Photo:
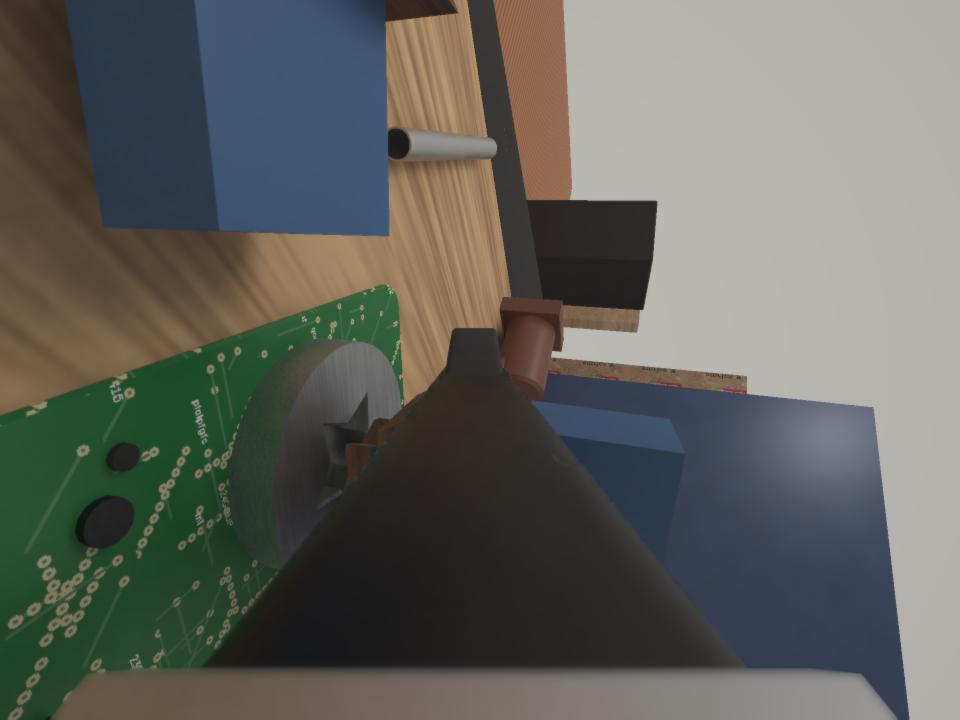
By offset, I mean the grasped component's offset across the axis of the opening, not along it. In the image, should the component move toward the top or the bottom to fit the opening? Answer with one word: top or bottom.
top

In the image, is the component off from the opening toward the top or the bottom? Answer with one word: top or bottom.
bottom

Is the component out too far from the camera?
No

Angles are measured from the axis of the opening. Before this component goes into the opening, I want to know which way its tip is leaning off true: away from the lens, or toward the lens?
Toward the lens

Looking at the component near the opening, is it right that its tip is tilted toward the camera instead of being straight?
Yes

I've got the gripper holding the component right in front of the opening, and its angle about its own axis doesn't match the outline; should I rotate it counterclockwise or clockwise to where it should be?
Rotate it 5° counterclockwise.

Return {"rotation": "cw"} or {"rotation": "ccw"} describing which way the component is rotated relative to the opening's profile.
{"rotation": "cw"}

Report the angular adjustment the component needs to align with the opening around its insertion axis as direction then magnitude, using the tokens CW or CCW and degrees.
CCW 5
